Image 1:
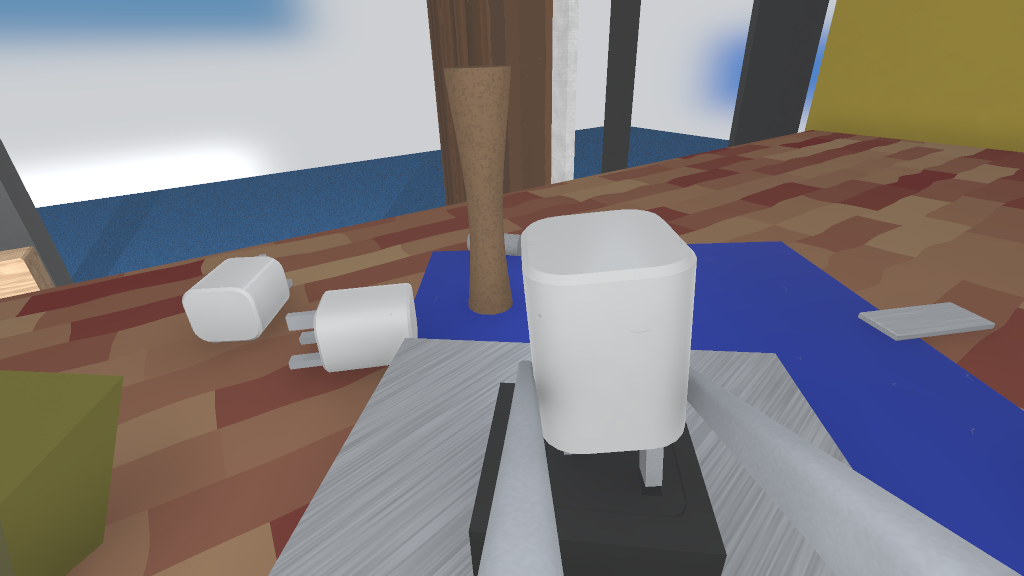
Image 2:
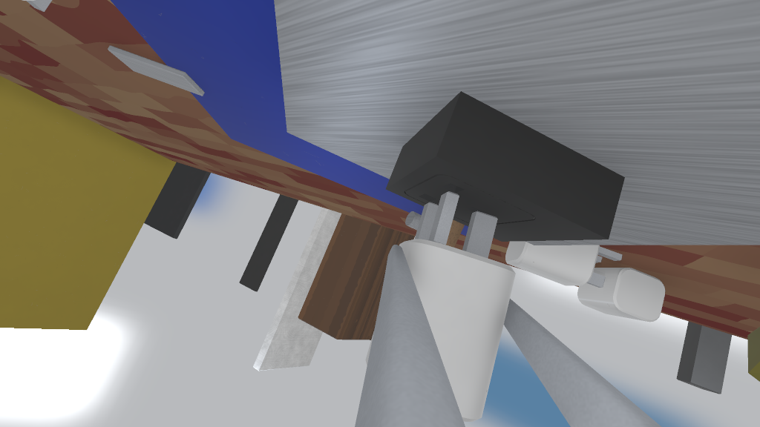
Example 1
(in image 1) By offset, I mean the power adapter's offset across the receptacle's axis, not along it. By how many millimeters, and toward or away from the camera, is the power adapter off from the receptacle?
1 mm toward the camera.
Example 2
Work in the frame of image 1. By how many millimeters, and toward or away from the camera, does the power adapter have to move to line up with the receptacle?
1 mm away from the camera.
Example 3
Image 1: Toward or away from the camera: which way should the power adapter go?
Away from the camera
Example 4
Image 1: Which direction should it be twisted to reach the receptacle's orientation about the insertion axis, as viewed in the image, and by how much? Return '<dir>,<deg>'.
clockwise,6
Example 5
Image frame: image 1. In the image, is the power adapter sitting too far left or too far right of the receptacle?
Left
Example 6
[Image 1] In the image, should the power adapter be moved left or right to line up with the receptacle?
Right
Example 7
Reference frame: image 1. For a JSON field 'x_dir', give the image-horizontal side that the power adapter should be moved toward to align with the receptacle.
right
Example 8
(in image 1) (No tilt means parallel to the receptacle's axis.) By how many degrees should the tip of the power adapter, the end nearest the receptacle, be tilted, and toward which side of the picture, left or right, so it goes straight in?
5° to the left
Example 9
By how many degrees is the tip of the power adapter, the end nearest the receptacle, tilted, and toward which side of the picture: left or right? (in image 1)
5° to the right
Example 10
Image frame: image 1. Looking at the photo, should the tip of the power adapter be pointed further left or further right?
It should be pointed further left.
